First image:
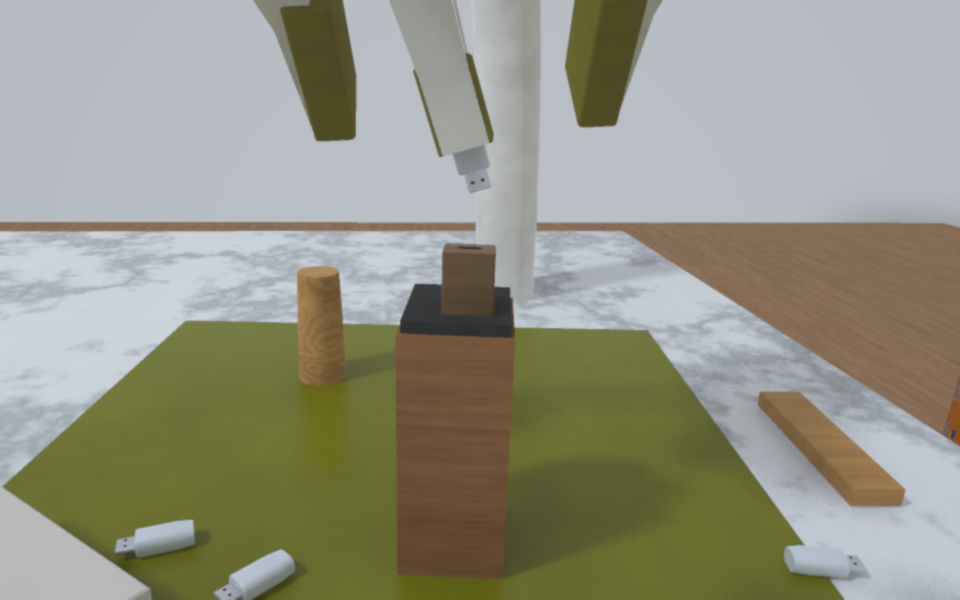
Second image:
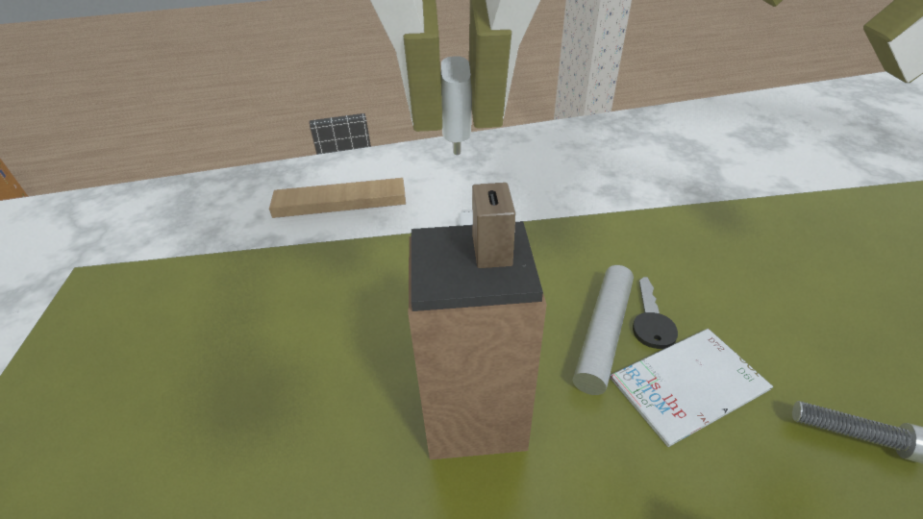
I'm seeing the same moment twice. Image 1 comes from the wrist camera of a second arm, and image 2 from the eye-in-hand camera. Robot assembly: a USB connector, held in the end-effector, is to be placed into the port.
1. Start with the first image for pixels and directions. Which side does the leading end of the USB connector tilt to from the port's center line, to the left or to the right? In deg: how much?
Right, 18 deg

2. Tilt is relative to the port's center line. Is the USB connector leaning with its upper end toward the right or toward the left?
Its upper end is leaning toward the left.

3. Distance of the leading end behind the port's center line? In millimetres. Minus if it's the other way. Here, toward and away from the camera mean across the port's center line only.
11

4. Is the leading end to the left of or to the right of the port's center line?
Right

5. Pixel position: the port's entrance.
(469, 247)

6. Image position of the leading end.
(480, 189)

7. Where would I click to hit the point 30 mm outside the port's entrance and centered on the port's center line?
(472, 159)

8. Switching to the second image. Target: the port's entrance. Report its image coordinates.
(493, 197)

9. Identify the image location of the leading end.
(456, 145)

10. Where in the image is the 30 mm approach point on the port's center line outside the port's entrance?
(494, 111)

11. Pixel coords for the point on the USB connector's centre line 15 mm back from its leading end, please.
(456, 107)

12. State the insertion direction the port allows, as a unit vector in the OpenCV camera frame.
[0.02, 0.76, 0.66]

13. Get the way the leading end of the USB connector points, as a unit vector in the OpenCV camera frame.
[-0.01, 0.52, 0.86]

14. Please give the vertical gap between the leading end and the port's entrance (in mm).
18 mm

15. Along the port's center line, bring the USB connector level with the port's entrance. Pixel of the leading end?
(458, 195)

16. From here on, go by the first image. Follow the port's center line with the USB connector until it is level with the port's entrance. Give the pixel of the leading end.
(478, 240)

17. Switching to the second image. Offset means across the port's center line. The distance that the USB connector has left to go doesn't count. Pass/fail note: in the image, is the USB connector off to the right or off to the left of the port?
Off to the left
